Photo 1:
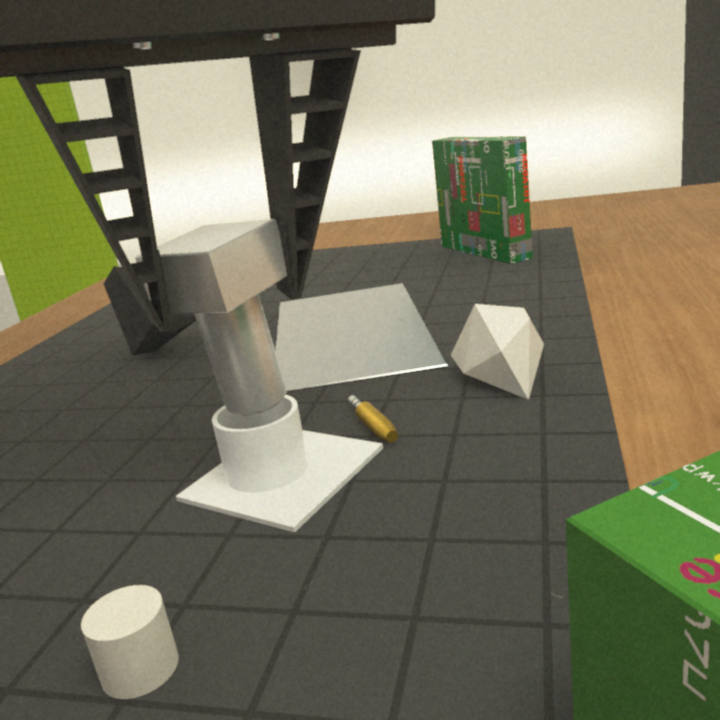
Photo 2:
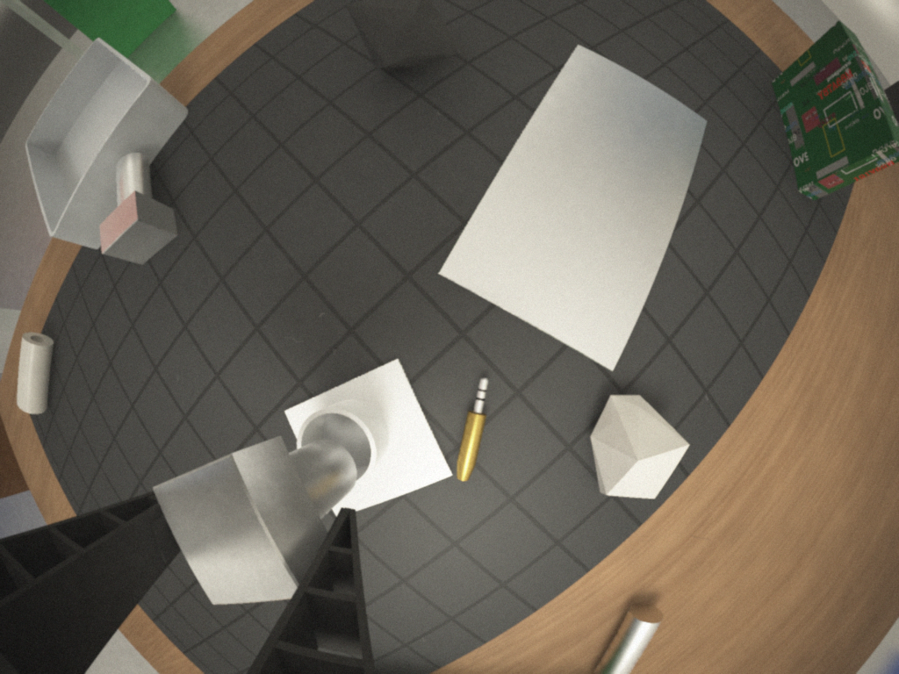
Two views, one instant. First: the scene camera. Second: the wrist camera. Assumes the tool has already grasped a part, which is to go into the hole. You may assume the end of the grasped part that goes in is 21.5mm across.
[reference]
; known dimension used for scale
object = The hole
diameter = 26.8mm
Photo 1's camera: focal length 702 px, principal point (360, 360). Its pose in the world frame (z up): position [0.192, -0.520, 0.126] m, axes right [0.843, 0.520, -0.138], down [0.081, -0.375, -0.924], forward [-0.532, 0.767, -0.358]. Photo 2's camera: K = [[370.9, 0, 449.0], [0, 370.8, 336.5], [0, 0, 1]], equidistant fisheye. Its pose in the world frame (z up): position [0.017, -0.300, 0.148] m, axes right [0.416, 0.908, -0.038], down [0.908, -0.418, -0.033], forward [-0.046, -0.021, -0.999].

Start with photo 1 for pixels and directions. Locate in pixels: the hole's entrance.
(254, 411)

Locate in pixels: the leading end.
(257, 402)

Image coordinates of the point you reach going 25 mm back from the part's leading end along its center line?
(236, 336)

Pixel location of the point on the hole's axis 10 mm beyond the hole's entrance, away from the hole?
(249, 385)

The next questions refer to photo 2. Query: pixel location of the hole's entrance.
(335, 449)

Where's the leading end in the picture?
(329, 468)

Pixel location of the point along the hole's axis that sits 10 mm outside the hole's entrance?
(325, 457)

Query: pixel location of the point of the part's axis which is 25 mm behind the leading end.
(293, 492)

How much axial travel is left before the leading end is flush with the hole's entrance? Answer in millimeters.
5 mm

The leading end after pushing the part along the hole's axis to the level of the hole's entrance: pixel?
(334, 463)

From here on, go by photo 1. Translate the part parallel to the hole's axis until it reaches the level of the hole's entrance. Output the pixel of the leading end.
(260, 416)

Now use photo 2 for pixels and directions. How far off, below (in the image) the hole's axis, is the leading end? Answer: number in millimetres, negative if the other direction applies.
5

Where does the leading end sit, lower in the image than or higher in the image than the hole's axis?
Lower

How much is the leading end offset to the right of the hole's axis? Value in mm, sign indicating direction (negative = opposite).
0

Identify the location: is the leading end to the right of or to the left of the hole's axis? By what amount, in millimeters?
0 mm

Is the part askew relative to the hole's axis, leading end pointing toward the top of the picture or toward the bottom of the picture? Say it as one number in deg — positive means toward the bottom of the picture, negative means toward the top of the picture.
0

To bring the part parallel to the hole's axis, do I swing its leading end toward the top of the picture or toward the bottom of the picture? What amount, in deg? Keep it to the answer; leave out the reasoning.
0°

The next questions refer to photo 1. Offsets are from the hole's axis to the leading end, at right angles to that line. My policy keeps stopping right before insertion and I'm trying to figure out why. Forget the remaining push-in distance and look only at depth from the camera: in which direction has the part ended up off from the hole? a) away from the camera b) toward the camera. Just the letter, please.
b

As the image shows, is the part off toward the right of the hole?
Yes
